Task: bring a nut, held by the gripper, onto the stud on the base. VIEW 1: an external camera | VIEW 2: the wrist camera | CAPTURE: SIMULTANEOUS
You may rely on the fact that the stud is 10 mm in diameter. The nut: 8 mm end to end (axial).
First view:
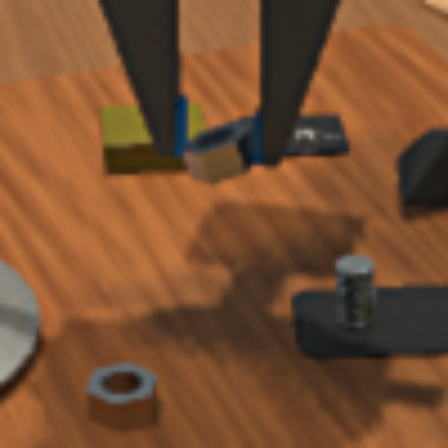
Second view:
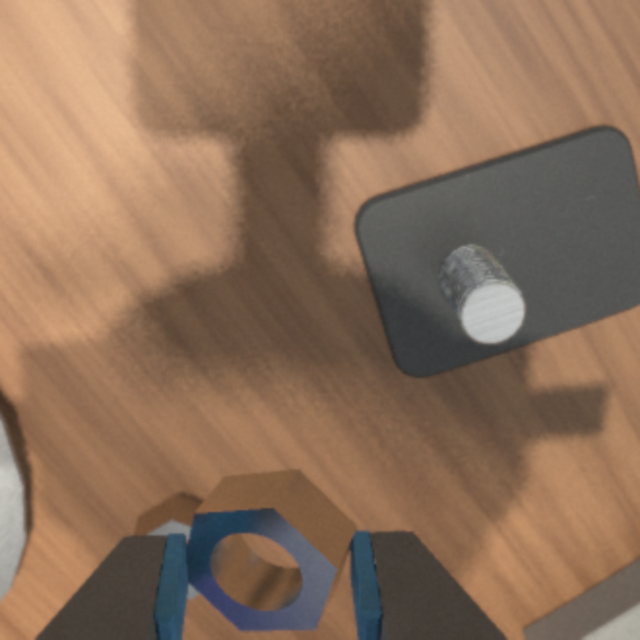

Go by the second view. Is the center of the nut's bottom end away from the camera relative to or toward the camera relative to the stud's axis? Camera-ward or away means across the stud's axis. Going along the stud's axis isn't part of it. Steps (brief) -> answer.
The second view: leading end at (282, 531), stud at (493, 313)
The first view: leading end at (227, 168), stud at (355, 263)
Let g be the gap along the axis, d the offset away from the second view's camera, and s the offset to the right in the second view
s ≈ -33.1 mm
In the second view it looks 9.1 mm out along the axis: 0.45 g + 0.85 d + 0.26 s = 9.1
In the first view it looks 22.7 mm out along the axis: 0.86 g - 0.51 d + 0.06 s = 22.7
Solving: g = 31.2 mm, d = 4.3 mm
Answer: away
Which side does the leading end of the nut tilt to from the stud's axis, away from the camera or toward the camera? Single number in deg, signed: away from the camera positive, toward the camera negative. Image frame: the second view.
+7
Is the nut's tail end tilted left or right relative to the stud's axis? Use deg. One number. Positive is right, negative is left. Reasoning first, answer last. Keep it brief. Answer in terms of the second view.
Leading end at (282, 531)
10 mm back along its center line: (250, 581)
If it were straight, that would be at (283, 586)
The difference has a component of 29.6 px left
At about 9.43 px/mm, that's 29.6 / 9.43 = 3.1 mm
Its tail end leans asin(3.1 / 10) = 18° that way, so its leading end points right
Answer: -18
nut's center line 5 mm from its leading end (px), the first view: (220, 150)
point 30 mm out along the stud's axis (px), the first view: (358, 160)
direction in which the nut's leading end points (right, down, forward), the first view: [0.31, 0.85, 0.44]
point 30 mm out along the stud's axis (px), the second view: (555, 414)
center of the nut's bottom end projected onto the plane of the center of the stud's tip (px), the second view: (279, 403)
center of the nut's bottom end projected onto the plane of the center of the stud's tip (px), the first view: (228, 275)
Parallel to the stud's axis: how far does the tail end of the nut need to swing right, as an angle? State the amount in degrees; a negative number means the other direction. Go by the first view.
+19
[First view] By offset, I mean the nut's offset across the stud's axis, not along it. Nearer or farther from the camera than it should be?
nearer
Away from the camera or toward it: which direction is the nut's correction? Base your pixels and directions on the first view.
Away from the camera.
